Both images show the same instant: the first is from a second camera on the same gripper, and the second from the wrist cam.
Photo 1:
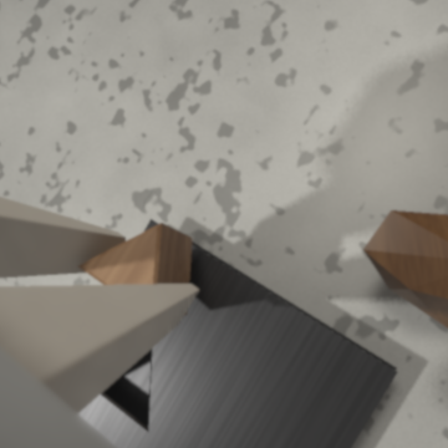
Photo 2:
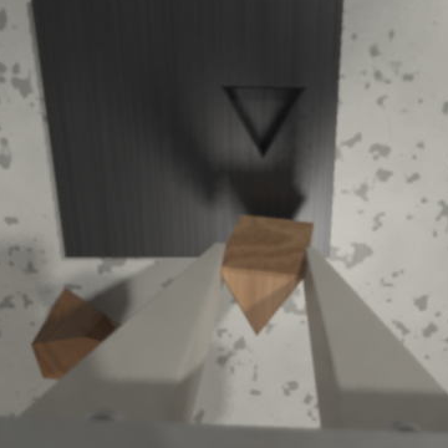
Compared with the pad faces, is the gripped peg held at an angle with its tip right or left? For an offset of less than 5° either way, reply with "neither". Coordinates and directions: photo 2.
right
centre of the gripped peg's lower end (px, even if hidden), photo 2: (276, 236)
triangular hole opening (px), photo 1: (129, 387)

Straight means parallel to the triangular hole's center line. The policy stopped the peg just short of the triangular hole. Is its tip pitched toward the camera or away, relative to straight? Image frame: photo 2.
Its tip is pitched toward the camera.
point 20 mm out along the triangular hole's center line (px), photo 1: (97, 396)
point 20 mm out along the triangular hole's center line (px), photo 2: (263, 121)

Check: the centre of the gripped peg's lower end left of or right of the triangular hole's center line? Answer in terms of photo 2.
right

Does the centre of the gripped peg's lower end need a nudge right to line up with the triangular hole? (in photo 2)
no
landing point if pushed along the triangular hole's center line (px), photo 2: (275, 228)
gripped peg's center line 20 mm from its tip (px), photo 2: (268, 263)
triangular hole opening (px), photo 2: (263, 111)

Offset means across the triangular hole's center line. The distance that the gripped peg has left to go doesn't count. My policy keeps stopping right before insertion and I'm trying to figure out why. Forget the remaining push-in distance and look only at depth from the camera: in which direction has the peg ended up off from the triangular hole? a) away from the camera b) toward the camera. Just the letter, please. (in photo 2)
a

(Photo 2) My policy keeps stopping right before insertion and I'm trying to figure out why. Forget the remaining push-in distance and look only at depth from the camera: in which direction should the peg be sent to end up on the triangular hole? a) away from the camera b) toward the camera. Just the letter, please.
b

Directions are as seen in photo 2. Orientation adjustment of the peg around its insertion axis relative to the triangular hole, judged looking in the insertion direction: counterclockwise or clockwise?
counterclockwise

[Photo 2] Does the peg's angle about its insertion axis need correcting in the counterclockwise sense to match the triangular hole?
Yes.
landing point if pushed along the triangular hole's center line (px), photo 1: (178, 276)
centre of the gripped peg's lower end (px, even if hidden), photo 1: (168, 274)

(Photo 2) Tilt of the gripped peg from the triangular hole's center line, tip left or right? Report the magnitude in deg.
right, 9.0°

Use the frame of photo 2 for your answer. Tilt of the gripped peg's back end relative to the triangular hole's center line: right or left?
left
